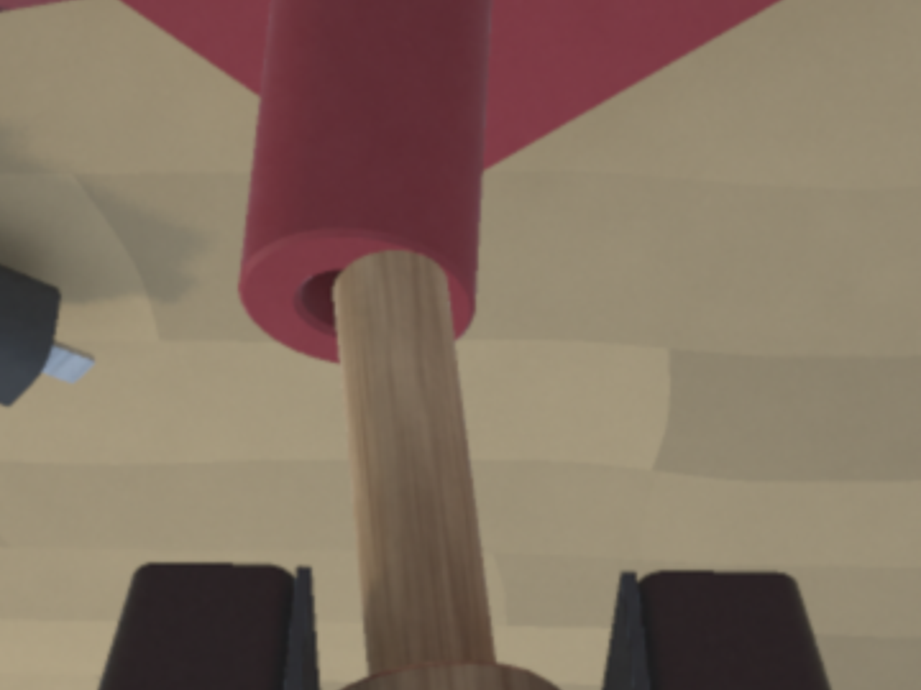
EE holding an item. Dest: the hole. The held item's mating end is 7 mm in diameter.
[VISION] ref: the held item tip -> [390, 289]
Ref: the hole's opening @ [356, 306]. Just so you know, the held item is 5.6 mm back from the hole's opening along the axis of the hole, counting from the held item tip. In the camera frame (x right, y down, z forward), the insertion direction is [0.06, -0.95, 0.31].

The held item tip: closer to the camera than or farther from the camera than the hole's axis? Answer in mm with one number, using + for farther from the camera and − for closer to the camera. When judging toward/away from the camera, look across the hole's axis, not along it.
-10.8
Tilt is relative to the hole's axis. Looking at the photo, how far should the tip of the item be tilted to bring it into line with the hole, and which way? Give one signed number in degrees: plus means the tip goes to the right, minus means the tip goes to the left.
8°
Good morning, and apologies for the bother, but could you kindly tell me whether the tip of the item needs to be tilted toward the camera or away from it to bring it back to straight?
Toward
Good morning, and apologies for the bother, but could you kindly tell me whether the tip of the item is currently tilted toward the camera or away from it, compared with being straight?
Away
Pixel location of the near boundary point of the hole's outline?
[358, 273]
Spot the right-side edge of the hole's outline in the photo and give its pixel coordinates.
[413, 312]
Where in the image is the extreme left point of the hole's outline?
[300, 301]
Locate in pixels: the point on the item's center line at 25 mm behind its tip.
[430, 652]
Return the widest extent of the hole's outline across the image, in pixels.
114 px
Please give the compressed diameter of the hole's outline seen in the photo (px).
63 px
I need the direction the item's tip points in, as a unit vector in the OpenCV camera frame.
[-0.10, -0.91, 0.41]
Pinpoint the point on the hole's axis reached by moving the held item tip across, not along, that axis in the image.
[350, 376]
